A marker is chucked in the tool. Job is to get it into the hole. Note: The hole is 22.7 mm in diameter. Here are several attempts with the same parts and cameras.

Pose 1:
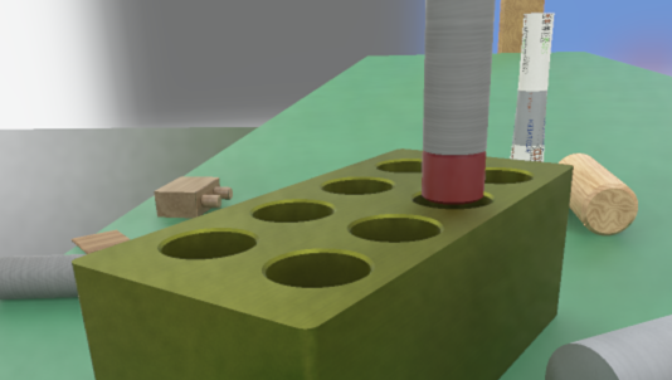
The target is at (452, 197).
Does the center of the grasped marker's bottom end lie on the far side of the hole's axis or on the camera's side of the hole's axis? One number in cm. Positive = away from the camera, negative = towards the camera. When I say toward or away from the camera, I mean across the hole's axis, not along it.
0.00
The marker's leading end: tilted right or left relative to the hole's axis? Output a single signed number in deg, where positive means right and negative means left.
0
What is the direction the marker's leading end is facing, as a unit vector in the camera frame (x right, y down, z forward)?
[0.03, 0.92, 0.40]

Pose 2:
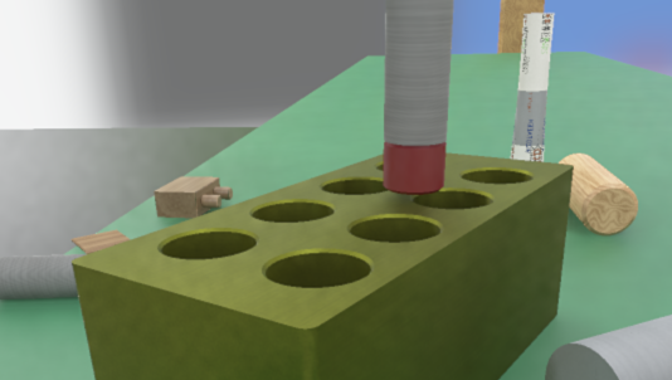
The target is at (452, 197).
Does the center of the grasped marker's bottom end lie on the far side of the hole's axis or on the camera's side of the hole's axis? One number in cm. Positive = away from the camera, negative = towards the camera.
0.13
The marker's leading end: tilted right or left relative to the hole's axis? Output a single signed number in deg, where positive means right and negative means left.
-1
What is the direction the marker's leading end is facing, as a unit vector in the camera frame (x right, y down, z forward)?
[0.01, 0.91, 0.41]

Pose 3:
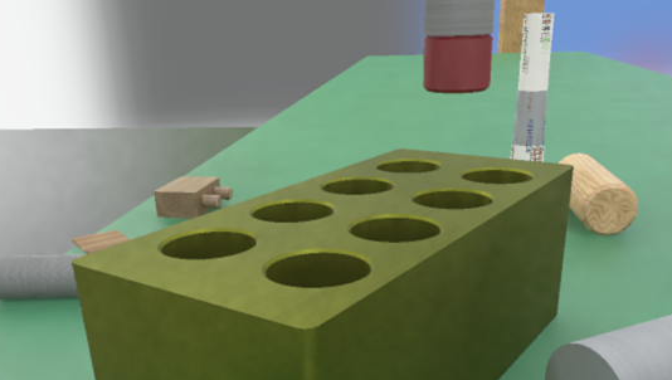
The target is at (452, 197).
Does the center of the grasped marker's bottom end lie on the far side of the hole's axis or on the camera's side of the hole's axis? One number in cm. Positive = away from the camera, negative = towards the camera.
-0.19
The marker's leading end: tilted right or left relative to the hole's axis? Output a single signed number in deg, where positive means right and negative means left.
0
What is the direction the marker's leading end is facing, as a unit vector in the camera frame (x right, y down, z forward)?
[0.03, 0.91, 0.40]

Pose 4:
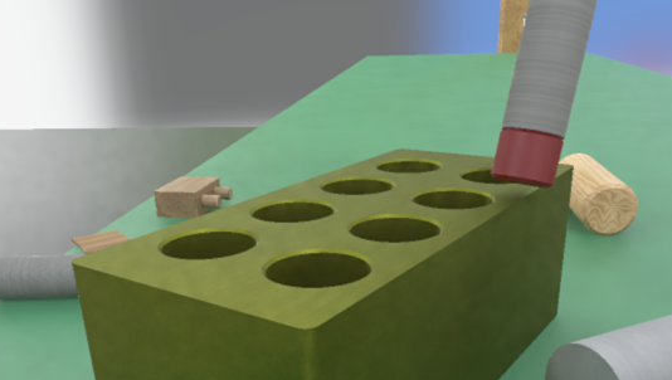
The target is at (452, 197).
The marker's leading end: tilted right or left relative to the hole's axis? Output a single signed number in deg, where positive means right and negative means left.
-9
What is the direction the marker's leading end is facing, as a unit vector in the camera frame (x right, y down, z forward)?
[-0.18, 0.97, 0.17]
